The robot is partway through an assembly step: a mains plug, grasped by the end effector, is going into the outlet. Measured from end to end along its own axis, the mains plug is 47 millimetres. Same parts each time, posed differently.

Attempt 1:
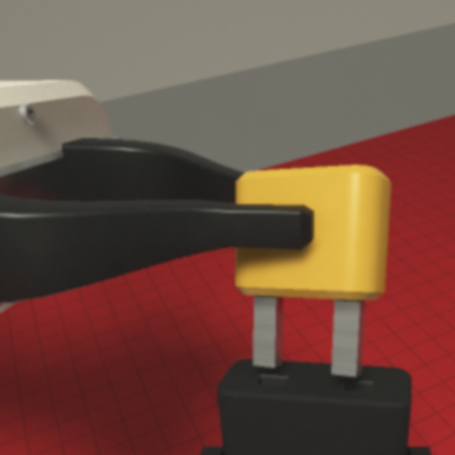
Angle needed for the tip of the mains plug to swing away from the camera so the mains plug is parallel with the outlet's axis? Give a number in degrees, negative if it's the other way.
18
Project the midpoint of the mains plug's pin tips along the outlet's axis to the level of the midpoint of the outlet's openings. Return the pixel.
(306, 382)

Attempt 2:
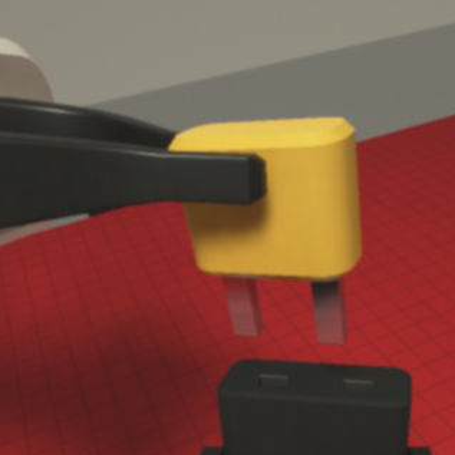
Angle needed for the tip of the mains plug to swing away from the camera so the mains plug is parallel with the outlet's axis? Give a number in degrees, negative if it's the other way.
-7
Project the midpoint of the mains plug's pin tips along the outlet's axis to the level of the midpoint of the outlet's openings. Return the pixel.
(291, 381)

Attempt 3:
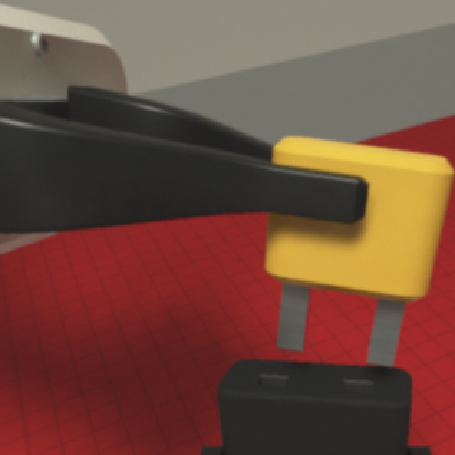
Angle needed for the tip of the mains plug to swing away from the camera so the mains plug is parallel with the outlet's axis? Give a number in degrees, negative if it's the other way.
-1
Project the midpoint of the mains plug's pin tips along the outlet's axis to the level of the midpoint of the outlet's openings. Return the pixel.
(334, 383)

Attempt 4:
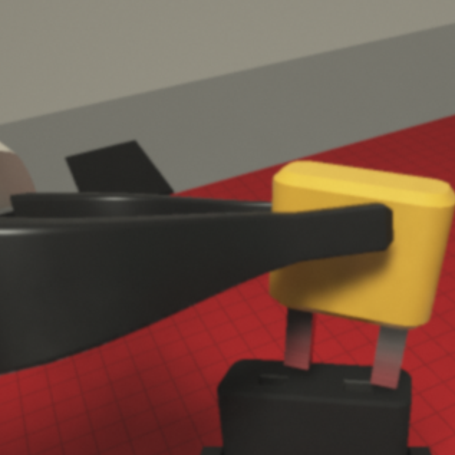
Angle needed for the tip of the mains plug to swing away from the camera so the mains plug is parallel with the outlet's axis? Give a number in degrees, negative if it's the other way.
-5
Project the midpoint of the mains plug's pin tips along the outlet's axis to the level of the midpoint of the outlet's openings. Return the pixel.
(340, 385)

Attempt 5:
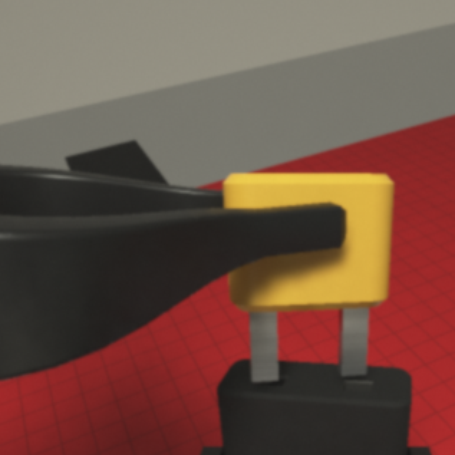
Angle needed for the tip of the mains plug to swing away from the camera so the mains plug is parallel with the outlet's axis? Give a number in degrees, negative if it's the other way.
7
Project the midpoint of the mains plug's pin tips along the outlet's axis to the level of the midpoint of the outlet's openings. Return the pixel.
(309, 386)

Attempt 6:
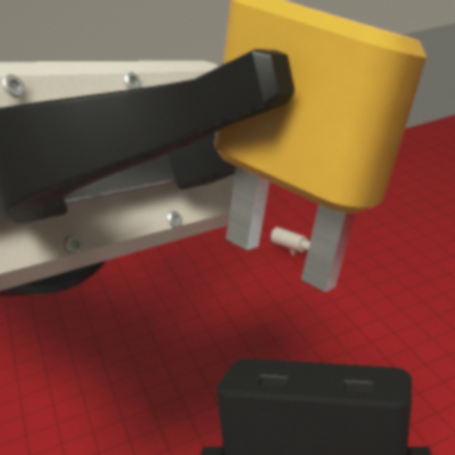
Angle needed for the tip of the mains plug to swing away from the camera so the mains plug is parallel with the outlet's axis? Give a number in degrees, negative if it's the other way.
-8
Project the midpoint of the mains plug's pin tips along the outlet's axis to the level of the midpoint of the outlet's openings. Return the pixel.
(283, 386)

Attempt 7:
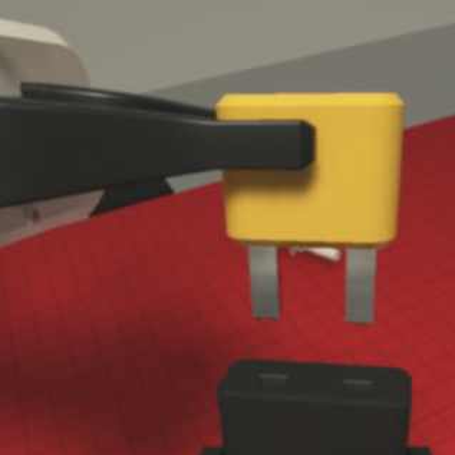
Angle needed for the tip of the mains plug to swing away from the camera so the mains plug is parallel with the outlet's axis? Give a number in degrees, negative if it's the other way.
0
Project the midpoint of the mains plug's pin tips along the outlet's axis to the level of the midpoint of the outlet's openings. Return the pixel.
(314, 382)
